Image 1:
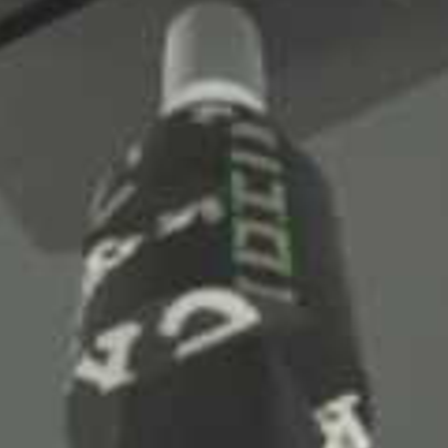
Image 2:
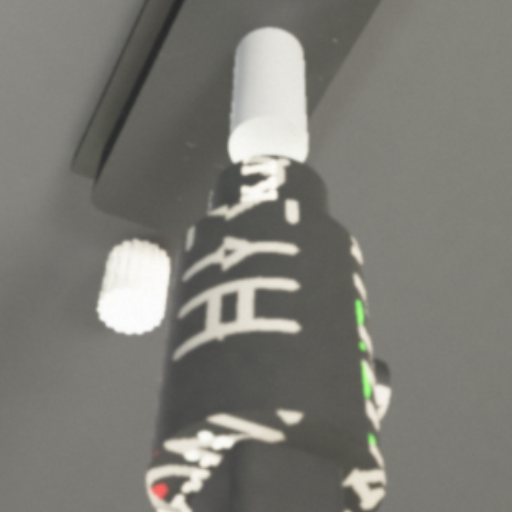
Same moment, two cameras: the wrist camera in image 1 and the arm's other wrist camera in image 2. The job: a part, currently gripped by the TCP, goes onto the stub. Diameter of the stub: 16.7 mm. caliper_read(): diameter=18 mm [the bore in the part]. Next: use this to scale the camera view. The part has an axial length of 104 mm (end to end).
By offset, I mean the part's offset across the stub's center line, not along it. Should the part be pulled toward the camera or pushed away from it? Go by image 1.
pushed
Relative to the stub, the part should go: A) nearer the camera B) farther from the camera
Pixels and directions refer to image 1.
B
